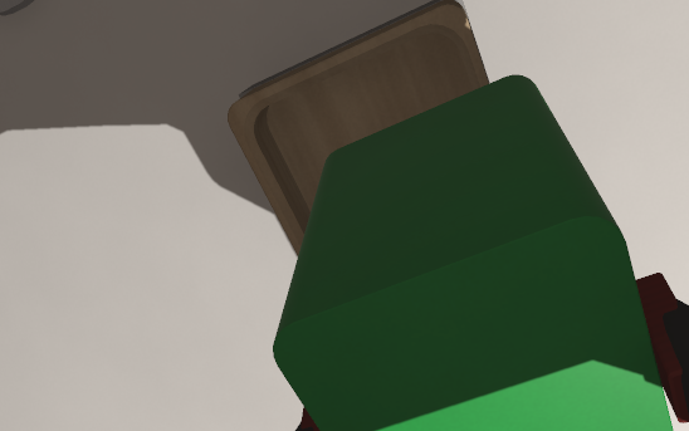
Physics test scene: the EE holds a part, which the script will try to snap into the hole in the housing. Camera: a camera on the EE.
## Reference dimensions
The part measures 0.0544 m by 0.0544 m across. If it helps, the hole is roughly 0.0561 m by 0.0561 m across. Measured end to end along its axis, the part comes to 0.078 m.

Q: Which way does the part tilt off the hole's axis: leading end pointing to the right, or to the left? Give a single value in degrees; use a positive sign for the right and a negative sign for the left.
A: -3
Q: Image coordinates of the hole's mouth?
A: (387, 180)
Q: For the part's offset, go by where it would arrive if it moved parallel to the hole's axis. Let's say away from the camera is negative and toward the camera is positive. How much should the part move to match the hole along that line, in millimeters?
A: +4.5 mm
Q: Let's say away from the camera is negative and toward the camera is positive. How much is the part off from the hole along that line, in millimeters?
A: -4.5 mm
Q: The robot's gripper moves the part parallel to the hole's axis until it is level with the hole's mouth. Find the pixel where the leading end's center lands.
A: (458, 204)
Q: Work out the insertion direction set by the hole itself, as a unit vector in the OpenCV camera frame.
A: [0.05, -0.53, 0.85]
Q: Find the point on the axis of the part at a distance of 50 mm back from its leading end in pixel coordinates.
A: (474, 319)
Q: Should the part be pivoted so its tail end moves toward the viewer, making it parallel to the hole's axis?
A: yes
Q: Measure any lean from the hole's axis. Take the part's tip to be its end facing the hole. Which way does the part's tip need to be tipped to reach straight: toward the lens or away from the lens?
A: Away from the lens, by 4°.
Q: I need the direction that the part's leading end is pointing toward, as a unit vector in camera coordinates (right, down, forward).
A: [0.00, -0.60, 0.80]
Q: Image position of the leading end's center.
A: (459, 215)
